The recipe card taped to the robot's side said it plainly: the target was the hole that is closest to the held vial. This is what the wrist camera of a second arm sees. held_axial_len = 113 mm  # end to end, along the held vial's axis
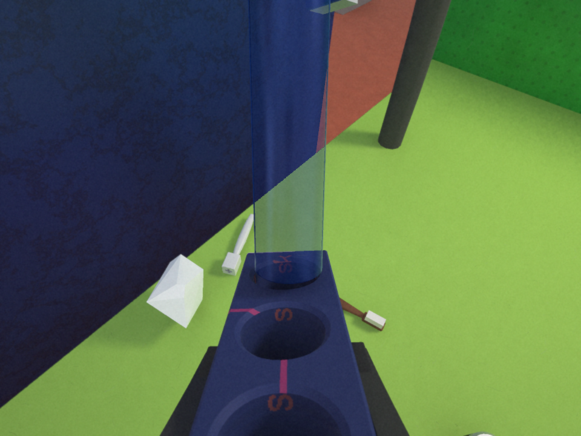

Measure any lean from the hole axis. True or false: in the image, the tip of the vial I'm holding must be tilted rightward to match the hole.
True
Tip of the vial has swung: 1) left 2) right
1
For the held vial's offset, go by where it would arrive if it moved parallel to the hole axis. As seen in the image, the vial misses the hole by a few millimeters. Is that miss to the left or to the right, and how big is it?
To the right, 1.4 mm
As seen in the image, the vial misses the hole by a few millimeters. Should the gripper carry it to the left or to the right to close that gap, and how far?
To the left, 1.4 mm
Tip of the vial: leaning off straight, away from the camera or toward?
Toward
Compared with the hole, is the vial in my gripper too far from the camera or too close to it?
It's too close to the camera.
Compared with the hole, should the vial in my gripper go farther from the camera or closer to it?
It should go farther from the camera.
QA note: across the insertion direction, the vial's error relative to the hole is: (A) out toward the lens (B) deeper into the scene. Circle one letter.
A
